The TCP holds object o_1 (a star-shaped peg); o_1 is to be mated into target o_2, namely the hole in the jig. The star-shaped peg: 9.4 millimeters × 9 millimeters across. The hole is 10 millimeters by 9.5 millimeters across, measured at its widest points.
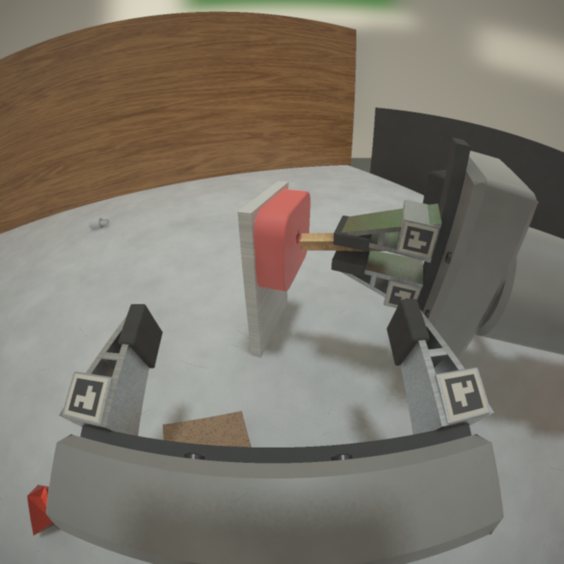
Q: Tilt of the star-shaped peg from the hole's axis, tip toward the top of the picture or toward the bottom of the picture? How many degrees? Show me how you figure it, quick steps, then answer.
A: Tip at x=301, y=242
10 mm back along its center line: x=319, y=242
If it were straight, that would be at x=319, y=244
The difference has a component of 2.8 px toward the top of the picture
At about 1.84 px/mm, that's 2.8 / 1.84 = 1.5 mm
Its tail end leans asin(1.5 / 10) = 9° that way, so its tip points toward the bottom of the picture
Answer: 9 deg down
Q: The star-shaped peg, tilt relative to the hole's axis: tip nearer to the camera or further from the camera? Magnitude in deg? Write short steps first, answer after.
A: If it were straight, the star-shaped peg would be seen about 78° from end-on
It's seen about 74° from end-on
Its tail end leans 78 - 74 = 4° nearer to the camera, so its tip points further from the camera
Answer: 4 deg further
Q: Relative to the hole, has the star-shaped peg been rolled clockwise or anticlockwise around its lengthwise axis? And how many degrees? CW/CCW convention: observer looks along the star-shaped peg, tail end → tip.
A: Hard to tell from this view: somewhere between 16 deg clockwise and 12 deg anticlockwise. I'd look again from closer, or from another side.
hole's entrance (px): x=297, y=237
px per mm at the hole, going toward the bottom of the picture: 1.8
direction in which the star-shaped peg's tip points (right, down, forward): [-0.94, -0.03, 0.34]
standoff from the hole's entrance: 3.4 mm
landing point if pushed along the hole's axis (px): x=295, y=241
